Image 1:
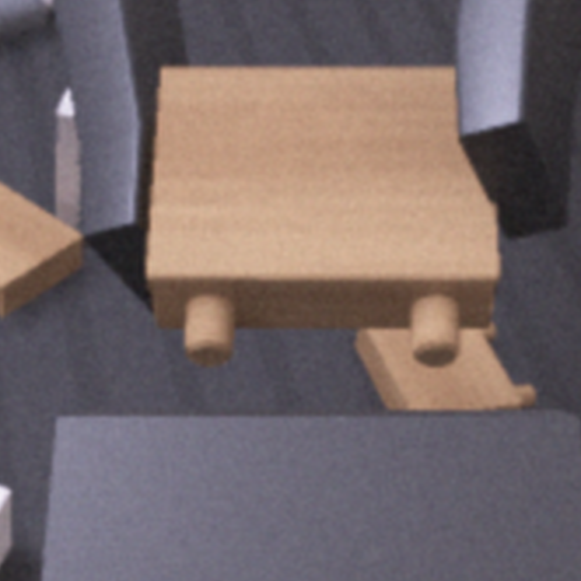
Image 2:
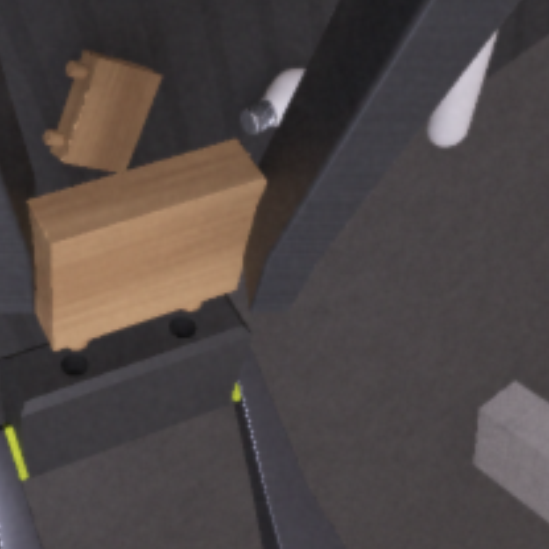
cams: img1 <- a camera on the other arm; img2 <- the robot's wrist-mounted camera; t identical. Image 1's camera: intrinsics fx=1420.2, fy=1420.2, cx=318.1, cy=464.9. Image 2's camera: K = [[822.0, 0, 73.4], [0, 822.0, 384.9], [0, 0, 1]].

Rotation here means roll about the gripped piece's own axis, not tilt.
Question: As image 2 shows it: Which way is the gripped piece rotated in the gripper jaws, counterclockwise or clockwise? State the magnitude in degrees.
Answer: 22° counterclockwise
